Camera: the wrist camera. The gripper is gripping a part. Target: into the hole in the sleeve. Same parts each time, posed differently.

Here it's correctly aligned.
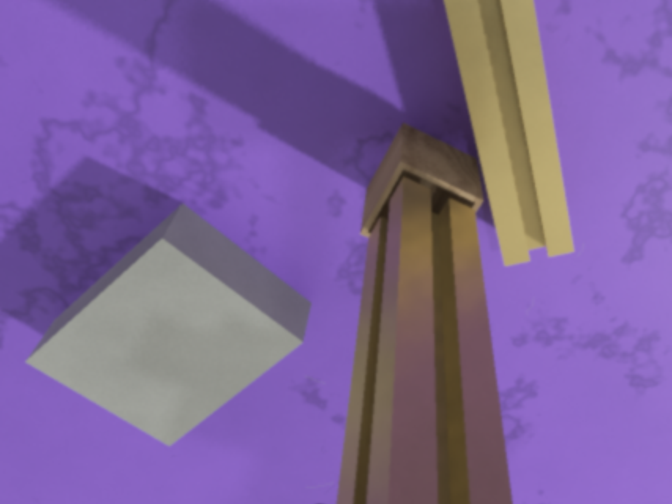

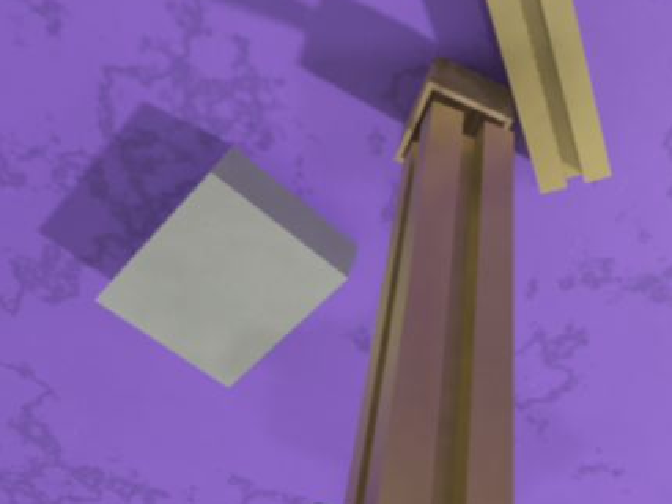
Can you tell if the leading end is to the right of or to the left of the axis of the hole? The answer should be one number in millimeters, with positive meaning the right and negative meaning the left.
1.3

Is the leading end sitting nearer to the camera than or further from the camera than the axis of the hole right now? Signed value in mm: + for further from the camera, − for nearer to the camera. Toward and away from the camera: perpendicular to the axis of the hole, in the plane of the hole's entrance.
-5.3

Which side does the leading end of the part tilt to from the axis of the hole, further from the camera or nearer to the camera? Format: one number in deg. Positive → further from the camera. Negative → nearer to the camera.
-16
